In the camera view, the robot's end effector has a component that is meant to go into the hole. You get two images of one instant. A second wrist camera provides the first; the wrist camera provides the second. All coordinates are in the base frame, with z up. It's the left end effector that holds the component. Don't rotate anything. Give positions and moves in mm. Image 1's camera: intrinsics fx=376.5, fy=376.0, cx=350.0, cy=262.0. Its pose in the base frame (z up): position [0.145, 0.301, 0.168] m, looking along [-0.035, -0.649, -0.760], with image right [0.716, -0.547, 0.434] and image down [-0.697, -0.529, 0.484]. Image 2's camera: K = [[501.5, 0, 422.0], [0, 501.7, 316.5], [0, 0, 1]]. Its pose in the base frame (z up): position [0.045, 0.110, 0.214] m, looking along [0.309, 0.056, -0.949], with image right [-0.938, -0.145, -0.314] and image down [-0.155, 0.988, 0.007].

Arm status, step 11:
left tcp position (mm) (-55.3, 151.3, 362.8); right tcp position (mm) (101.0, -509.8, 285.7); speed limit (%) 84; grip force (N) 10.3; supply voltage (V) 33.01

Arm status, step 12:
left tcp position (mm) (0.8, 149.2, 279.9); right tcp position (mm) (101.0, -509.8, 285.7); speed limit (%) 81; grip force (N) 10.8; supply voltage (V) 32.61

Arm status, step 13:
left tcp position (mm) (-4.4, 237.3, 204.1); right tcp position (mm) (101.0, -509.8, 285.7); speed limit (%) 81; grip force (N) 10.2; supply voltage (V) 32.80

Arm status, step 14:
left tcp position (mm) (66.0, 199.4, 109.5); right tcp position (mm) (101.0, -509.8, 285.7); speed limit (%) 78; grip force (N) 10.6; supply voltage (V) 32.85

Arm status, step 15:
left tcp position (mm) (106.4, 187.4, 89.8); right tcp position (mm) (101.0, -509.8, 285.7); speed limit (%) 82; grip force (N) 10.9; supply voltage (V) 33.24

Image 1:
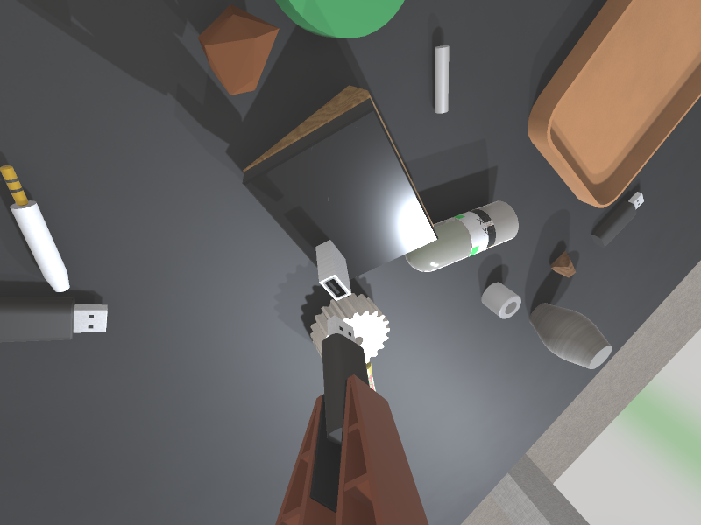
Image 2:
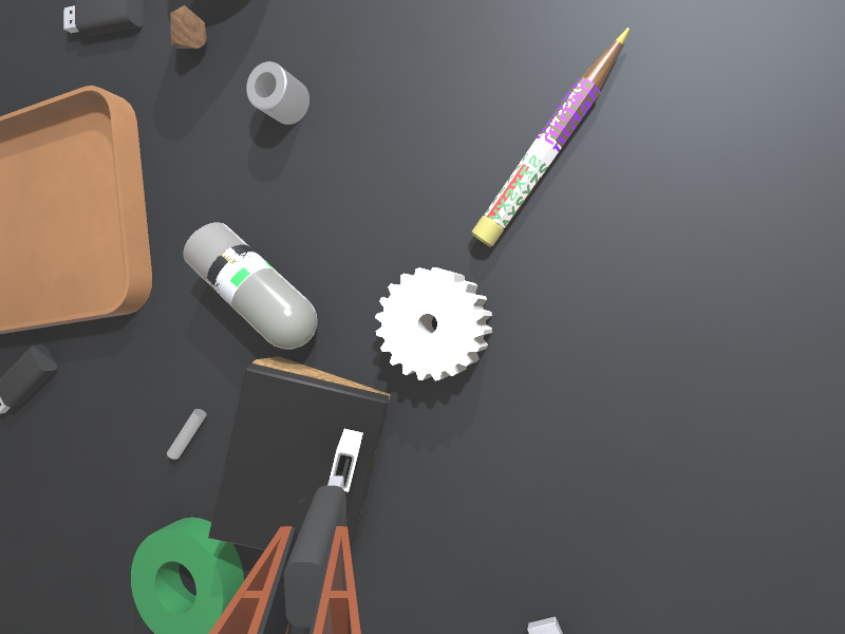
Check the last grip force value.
10.9 N
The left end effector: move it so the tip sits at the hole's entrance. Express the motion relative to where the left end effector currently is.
(7.7, 0.0, -18.5)
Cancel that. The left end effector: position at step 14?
(66.0, 199.4, 109.5)
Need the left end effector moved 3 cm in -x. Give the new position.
(76.4, 187.4, 89.8)
